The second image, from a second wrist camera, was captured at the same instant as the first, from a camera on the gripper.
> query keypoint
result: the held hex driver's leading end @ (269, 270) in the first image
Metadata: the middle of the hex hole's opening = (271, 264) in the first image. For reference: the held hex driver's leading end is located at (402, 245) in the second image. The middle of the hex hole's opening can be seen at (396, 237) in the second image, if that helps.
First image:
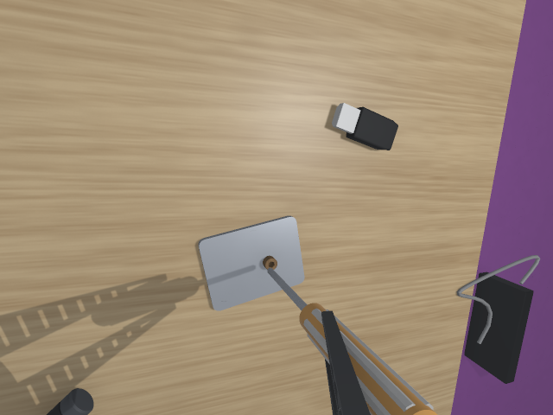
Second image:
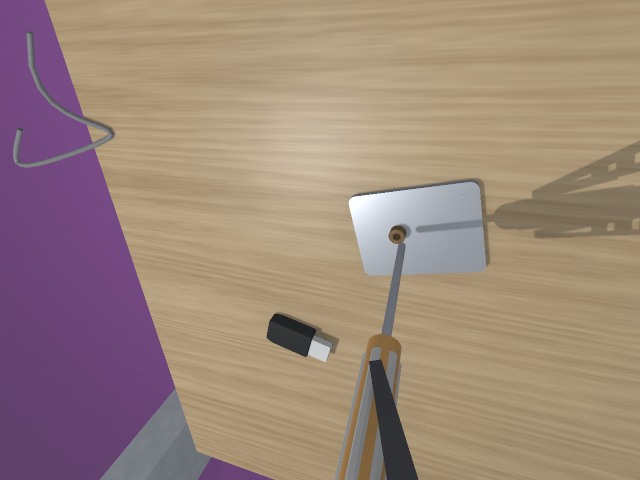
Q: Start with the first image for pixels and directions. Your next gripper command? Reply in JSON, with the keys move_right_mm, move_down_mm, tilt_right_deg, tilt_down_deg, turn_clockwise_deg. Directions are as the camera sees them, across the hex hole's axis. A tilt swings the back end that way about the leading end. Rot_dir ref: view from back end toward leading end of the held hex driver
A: {"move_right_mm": 4.5, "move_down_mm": 0.0, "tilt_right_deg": 3, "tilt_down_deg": 5, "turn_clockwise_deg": -1}
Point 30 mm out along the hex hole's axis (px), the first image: (287, 282)
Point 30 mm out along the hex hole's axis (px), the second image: (386, 264)
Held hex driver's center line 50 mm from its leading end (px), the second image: (391, 307)
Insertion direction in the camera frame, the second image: [0.33, -0.46, 0.82]
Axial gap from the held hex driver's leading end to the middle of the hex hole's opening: 8.8 mm
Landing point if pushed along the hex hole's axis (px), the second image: (404, 237)
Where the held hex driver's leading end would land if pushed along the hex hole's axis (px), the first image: (265, 265)
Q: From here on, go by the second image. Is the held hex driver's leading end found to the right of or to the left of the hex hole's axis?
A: Right
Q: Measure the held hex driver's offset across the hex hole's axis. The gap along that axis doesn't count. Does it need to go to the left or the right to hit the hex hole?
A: left
